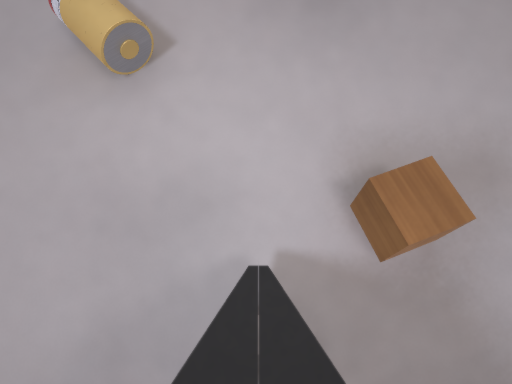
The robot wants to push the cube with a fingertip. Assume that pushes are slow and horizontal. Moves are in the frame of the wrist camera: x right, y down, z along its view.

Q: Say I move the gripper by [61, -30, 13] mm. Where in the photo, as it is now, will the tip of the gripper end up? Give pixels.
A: [398, 201]

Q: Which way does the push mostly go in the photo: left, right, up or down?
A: right

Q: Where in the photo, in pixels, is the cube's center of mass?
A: [405, 211]

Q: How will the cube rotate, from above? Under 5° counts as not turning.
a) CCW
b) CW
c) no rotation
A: b
